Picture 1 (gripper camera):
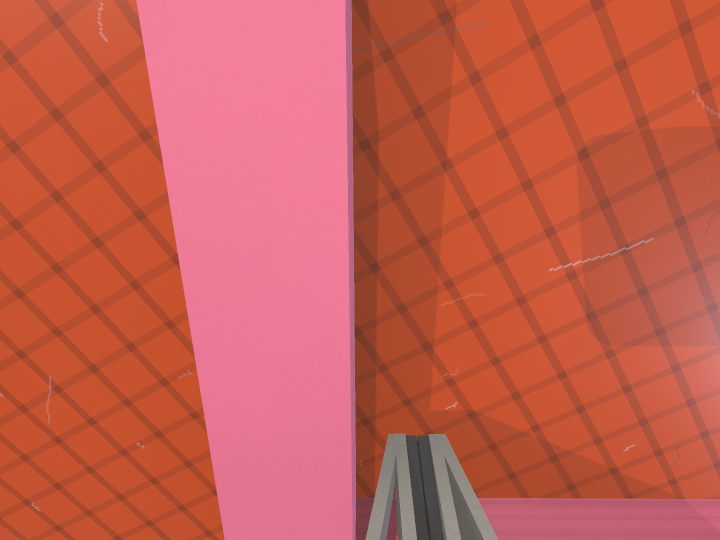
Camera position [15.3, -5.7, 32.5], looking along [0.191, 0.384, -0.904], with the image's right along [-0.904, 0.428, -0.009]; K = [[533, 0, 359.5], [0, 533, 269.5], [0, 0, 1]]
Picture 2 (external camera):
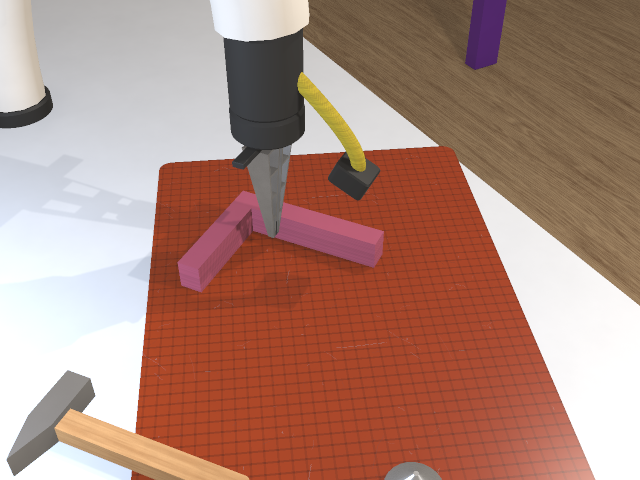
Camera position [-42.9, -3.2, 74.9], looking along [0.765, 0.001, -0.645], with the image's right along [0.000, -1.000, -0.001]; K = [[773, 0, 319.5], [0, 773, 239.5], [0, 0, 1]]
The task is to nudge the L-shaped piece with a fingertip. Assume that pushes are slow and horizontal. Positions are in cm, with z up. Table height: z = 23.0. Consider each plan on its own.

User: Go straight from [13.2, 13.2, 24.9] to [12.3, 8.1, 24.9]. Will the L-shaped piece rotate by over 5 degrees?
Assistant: Yes.

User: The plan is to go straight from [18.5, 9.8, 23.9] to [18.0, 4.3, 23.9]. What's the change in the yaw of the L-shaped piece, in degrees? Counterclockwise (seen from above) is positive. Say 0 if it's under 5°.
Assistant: 0

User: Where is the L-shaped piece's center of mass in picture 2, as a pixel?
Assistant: [272, 234]
